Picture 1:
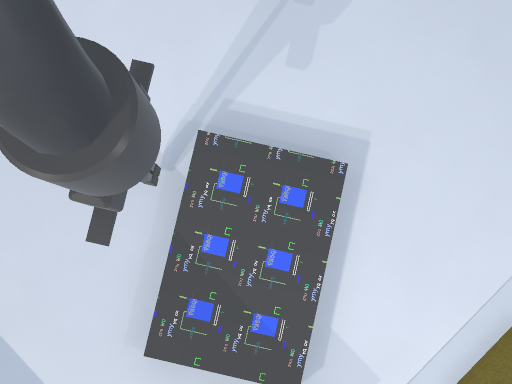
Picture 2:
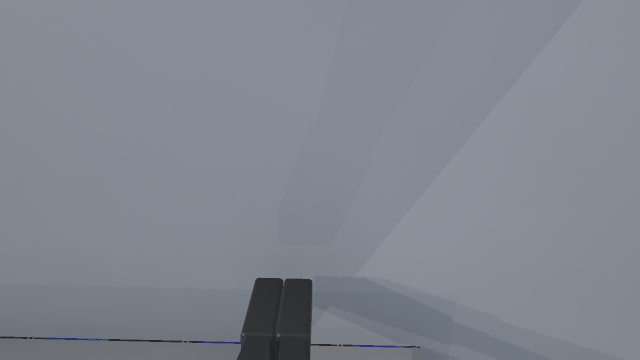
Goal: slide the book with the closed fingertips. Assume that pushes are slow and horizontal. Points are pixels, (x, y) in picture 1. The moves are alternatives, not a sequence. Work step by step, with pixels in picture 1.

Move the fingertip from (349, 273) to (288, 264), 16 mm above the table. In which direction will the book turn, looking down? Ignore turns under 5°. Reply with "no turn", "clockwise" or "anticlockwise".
Center of mass: (247, 258)
The line of the push goes through the center of mass.
That leaves almost no lever to turn it.
Answer: no turn

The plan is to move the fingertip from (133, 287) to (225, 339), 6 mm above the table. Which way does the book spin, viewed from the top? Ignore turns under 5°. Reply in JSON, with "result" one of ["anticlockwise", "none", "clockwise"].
Center of mass: (247, 258)
Looking along the push, its line passes 70 mm right of the center of mass.
Pushing on the right turns it counterclockwise.
Answer: {"result": "anticlockwise"}
